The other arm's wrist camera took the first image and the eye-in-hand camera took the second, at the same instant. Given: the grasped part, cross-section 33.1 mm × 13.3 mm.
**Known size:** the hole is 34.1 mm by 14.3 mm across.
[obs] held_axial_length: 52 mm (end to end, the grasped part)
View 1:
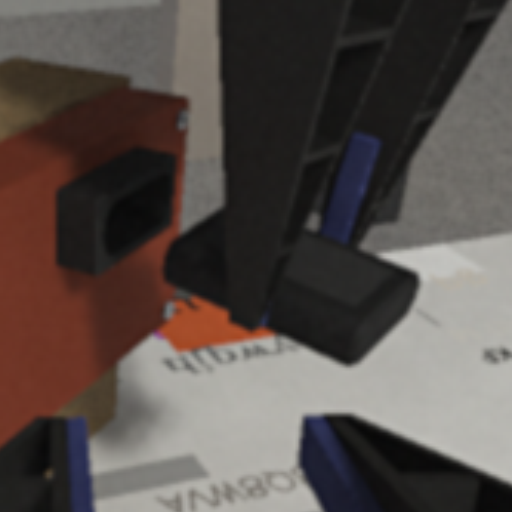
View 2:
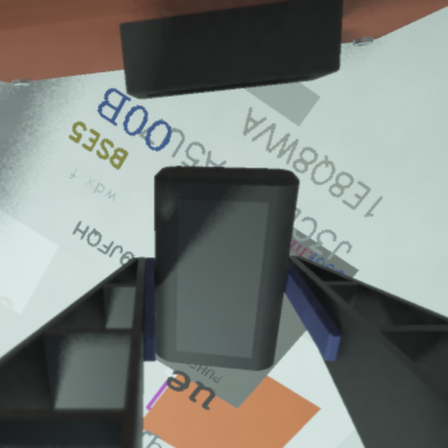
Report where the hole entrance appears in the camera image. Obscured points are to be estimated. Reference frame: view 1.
(138, 214)
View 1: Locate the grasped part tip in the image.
(198, 239)
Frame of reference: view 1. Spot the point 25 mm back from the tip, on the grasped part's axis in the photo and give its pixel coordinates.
(285, 276)
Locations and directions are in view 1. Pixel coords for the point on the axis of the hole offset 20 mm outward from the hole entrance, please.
(208, 230)
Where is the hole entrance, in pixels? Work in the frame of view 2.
(226, 87)
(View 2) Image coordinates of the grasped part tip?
(225, 171)
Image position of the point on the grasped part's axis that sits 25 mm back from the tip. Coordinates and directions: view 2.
(219, 269)
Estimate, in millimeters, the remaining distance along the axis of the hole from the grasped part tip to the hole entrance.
17.8 mm
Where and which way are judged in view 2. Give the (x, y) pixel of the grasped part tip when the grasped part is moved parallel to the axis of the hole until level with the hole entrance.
(222, 88)
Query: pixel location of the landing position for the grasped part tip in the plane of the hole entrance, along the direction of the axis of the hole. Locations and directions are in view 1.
(136, 224)
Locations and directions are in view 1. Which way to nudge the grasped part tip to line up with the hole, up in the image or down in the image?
up
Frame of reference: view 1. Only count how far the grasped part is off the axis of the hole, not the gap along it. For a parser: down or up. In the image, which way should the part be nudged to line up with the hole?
up
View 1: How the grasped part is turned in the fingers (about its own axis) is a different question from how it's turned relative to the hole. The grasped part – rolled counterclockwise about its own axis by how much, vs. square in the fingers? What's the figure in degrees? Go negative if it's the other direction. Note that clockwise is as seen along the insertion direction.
10
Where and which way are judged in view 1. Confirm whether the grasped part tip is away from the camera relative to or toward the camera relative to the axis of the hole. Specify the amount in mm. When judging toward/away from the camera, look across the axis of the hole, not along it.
away, 0.4 mm
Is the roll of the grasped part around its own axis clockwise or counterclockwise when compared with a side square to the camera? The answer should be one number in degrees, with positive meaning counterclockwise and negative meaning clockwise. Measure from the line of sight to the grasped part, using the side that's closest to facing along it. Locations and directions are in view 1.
34
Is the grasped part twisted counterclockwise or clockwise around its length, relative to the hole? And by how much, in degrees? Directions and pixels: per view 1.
counterclockwise, 5 degrees
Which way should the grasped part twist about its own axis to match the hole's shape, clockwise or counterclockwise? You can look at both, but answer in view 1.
clockwise
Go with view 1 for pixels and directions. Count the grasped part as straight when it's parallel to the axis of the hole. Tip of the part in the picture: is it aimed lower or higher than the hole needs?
higher
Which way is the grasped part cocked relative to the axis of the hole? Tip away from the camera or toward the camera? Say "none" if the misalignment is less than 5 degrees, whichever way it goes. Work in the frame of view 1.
none
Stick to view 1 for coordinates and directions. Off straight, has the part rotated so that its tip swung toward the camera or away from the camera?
Away from the camera
